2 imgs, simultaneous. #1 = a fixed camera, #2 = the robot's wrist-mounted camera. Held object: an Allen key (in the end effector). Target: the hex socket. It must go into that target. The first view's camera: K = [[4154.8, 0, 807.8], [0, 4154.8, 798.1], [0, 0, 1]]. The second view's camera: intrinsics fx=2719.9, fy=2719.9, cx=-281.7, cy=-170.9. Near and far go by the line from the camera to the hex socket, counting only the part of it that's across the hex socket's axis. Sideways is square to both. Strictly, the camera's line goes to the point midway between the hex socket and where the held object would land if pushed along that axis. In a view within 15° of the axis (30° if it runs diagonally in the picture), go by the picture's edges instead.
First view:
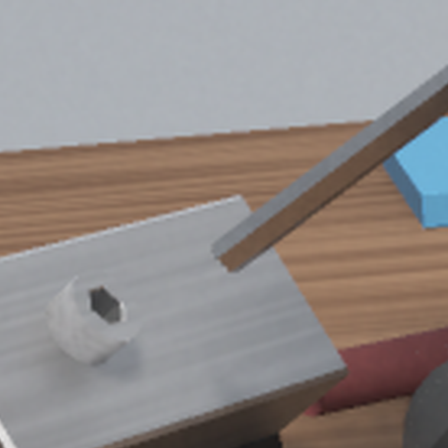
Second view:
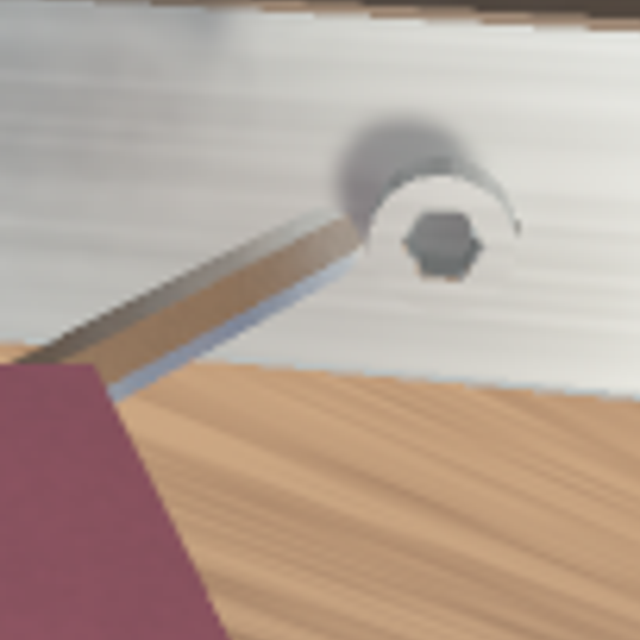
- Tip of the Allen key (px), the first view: (222, 260)
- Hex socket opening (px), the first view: (107, 305)
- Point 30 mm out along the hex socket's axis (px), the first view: (295, 135)
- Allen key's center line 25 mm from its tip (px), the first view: (427, 104)
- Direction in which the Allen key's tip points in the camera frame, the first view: [-0.80, 0.55, 0.25]
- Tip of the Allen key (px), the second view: (333, 239)
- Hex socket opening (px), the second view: (442, 245)
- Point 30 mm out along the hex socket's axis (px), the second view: (425, 413)
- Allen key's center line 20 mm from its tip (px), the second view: (142, 341)
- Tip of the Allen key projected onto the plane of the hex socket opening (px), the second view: (345, 192)
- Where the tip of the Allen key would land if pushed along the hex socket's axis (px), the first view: (157, 317)
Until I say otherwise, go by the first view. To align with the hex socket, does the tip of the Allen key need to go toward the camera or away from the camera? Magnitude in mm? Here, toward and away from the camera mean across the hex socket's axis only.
Toward, 4 mm
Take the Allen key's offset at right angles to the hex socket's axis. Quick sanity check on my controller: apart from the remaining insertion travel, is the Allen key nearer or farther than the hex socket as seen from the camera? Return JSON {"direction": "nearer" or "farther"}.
{"direction": "farther"}
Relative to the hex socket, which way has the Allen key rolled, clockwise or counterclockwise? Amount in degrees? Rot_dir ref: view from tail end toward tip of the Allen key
Counterclockwise, 1°
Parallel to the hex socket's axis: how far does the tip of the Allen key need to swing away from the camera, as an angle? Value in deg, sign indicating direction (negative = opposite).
22
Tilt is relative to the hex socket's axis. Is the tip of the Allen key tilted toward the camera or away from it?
toward
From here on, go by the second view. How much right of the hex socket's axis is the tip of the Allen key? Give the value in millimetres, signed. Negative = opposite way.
-5
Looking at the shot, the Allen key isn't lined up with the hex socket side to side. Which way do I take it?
Right
